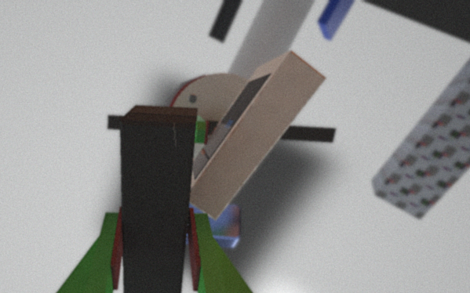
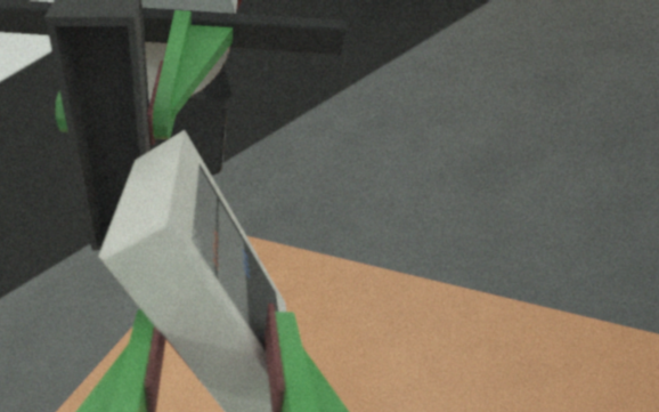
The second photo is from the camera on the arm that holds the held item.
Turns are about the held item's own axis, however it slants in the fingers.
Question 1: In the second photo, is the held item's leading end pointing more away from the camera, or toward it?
Away

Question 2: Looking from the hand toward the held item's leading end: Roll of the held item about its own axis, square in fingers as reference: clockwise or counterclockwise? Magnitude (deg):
30 deg counterclockwise

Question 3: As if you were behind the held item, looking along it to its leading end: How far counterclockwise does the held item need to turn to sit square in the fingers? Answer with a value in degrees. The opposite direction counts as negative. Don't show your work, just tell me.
-30

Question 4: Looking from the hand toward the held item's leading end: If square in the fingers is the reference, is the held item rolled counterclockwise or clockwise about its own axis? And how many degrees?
30 deg counterclockwise

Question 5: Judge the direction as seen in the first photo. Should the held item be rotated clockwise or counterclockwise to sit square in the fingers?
Counterclockwise
